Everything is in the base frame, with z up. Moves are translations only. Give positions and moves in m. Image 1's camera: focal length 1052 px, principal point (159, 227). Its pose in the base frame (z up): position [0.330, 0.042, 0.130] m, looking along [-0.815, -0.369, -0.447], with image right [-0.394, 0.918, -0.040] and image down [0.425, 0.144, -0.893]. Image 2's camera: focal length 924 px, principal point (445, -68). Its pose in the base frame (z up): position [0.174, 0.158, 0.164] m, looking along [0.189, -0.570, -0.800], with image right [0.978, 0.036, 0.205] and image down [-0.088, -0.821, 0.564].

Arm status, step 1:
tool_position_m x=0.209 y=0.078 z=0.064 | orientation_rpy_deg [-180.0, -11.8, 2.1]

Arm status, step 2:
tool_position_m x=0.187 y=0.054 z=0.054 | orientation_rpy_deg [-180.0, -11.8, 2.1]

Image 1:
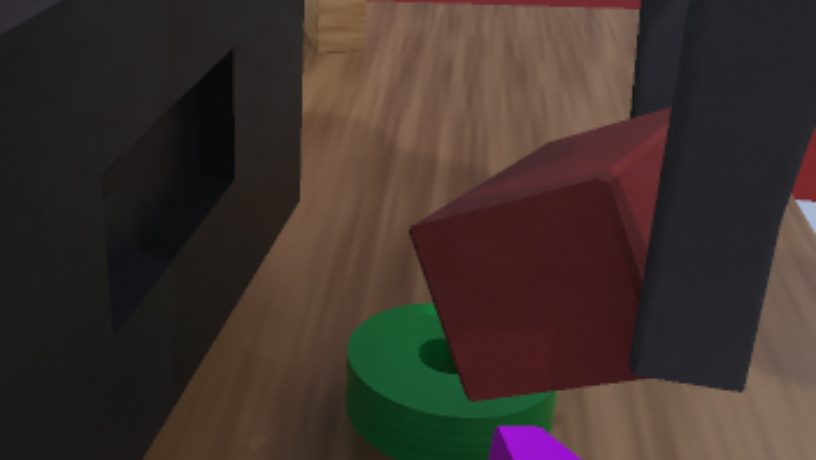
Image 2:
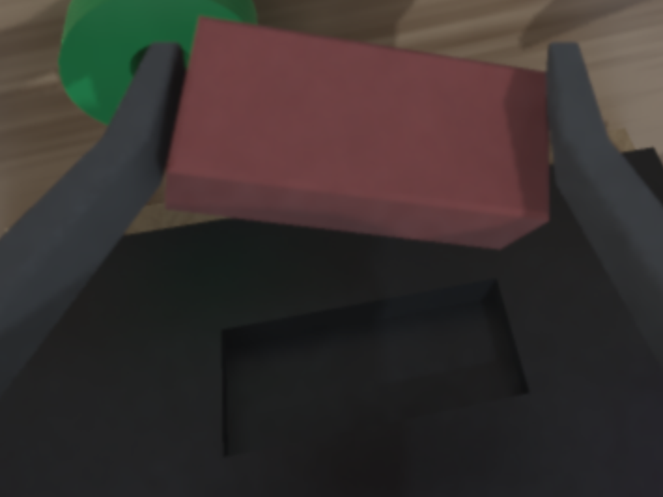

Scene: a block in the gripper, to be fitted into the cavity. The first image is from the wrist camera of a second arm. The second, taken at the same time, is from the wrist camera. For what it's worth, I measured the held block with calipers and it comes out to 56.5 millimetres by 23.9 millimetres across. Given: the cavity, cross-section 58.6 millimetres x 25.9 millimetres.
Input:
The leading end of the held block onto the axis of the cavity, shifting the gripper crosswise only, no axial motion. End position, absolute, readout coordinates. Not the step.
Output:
x=0.188 y=0.054 z=0.061

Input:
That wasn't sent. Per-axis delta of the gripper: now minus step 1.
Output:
x=-0.022 y=-0.024 z=-0.010
